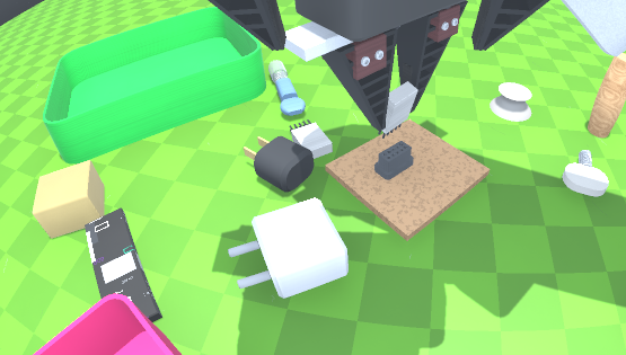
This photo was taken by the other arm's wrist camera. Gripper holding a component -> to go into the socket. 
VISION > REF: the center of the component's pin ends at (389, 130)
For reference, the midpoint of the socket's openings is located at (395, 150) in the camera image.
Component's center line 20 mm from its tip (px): (396, 109)
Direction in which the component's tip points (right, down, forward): [-0.17, 0.63, 0.76]
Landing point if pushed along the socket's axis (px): (388, 140)
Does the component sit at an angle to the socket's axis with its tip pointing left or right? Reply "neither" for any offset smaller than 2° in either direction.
Left
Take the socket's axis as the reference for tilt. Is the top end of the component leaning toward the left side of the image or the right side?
Right side
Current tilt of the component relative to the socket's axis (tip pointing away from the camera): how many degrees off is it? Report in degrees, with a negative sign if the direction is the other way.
+15
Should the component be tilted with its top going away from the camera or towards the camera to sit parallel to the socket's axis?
Away
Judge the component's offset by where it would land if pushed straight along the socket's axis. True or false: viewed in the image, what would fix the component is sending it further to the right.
True
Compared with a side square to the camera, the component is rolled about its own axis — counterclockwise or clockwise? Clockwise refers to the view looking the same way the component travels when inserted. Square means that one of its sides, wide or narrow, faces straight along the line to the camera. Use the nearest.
Clockwise
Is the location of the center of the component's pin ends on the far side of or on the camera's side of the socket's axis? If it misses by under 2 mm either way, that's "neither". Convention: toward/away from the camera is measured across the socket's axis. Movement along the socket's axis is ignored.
Far side
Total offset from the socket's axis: 0.0102 m
